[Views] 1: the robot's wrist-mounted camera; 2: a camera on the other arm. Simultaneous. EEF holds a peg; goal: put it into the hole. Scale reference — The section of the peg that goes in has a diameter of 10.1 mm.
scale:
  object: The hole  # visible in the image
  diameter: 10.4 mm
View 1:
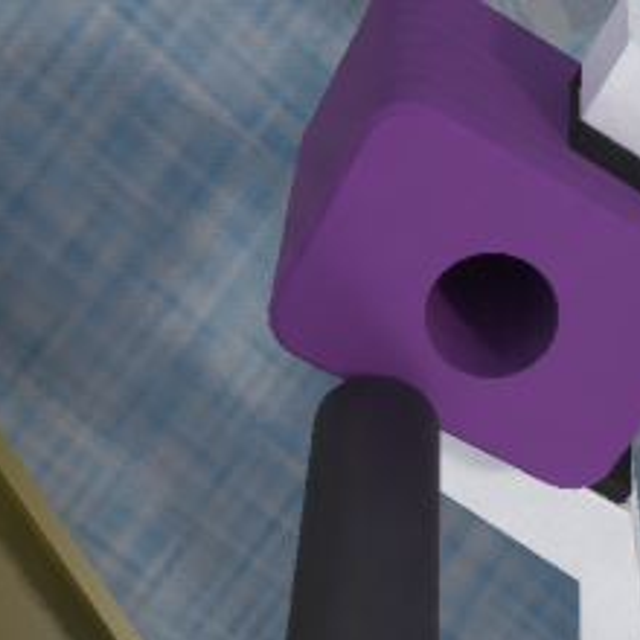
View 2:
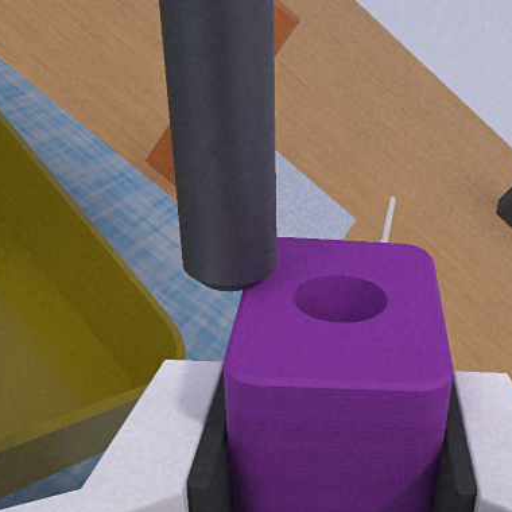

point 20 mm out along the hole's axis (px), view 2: (348, 114)

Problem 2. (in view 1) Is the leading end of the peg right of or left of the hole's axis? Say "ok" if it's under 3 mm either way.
left

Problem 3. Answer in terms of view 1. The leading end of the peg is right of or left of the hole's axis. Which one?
left
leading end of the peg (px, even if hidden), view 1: (377, 421)
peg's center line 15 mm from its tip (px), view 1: (370, 524)
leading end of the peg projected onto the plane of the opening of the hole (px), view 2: (231, 277)
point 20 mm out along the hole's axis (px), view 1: (498, 451)
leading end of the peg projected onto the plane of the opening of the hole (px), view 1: (377, 420)
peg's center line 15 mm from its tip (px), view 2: (224, 144)
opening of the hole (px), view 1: (491, 317)
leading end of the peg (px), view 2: (231, 276)
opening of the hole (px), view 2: (340, 297)

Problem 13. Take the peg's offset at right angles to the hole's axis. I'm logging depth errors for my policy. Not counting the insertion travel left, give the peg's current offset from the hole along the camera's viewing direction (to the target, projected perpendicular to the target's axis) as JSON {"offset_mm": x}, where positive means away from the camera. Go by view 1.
{"offset_mm": 9.2}

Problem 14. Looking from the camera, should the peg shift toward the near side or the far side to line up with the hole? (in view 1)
Near side
